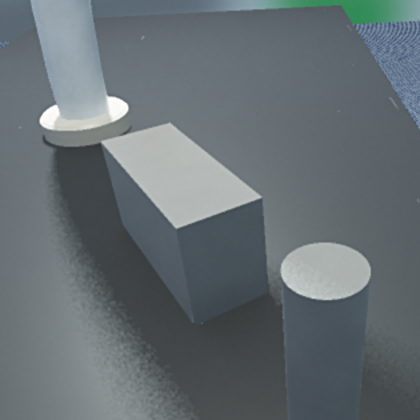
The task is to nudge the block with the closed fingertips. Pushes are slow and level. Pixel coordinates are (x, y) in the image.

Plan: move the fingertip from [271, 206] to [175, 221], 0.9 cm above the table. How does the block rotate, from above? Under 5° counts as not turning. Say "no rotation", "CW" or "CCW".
CCW
